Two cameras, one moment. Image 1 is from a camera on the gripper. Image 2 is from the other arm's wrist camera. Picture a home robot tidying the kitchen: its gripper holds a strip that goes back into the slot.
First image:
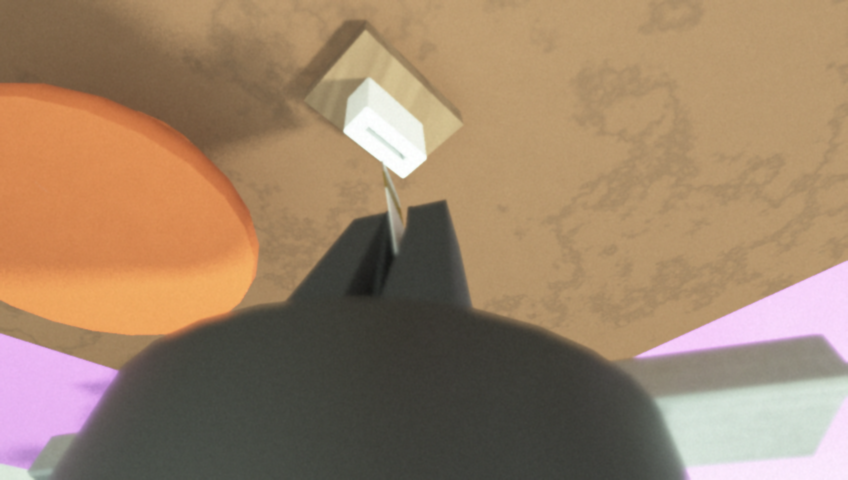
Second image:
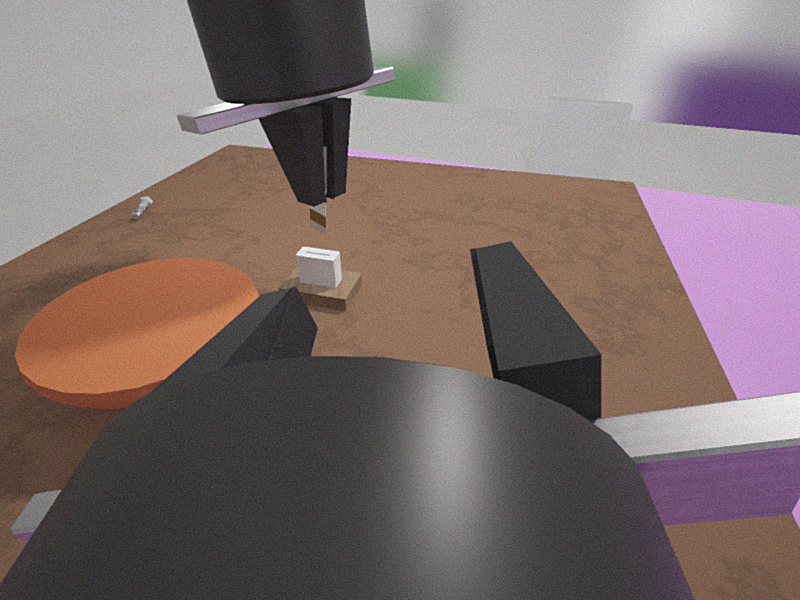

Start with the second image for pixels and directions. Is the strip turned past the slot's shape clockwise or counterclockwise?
clockwise

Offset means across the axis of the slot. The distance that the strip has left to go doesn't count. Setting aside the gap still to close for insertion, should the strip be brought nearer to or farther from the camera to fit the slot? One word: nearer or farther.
farther

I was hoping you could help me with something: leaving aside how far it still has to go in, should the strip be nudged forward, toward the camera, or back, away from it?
back

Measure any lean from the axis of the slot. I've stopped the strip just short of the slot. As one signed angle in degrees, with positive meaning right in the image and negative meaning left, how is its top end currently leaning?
5°

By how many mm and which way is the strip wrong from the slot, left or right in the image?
1.2 mm right

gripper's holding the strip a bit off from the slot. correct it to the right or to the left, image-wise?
to the left

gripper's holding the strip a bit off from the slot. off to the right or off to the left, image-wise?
to the right
